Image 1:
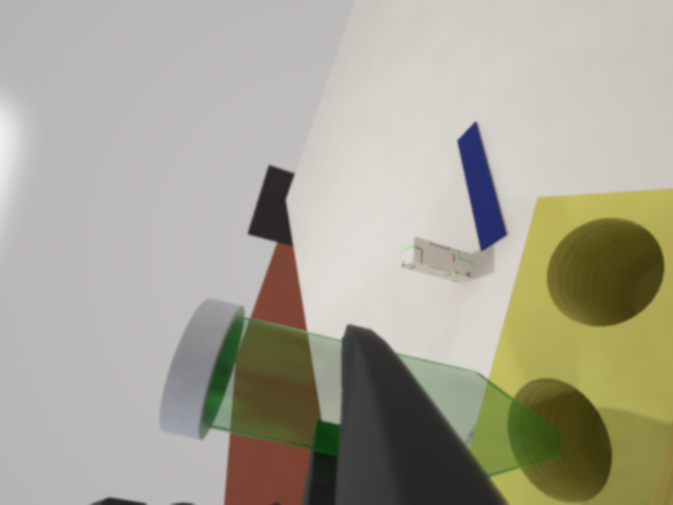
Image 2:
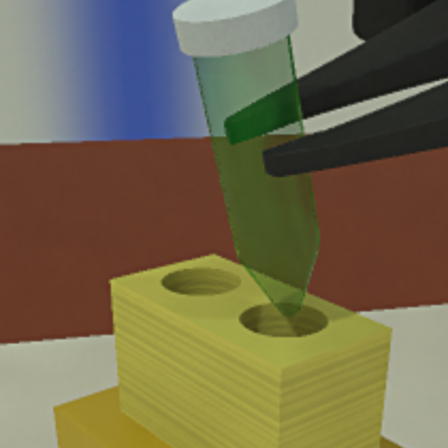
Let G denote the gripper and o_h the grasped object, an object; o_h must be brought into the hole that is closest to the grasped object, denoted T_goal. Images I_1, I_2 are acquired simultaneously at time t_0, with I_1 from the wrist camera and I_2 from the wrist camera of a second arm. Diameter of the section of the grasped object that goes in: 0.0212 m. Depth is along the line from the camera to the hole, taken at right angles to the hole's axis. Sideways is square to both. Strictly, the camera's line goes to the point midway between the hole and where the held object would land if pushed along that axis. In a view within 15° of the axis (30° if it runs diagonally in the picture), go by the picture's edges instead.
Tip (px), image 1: [553, 442]
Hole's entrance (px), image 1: [552, 436]
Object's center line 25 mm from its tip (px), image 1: [440, 417]
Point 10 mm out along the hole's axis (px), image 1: [518, 432]
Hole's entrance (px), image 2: [283, 319]
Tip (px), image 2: [290, 310]
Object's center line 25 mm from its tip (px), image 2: [274, 226]
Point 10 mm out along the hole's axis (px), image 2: [285, 283]
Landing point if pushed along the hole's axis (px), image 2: [290, 317]
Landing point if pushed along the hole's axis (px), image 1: [560, 442]

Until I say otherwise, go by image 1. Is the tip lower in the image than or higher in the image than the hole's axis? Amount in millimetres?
1.2 mm lower

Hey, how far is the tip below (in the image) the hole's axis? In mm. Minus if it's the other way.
1.2

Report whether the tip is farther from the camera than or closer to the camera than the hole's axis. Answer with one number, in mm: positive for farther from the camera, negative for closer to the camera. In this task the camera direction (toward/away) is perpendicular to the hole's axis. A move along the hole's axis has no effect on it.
-1.6

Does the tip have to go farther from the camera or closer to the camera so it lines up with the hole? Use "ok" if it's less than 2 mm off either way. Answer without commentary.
ok

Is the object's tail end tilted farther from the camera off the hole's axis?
Yes

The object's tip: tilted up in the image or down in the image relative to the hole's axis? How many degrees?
6 degrees down

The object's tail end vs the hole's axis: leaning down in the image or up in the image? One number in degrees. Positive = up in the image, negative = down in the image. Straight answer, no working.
6

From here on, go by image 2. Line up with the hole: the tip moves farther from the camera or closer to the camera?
Closer

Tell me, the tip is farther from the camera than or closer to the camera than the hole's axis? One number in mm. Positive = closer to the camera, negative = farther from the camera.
-1.1
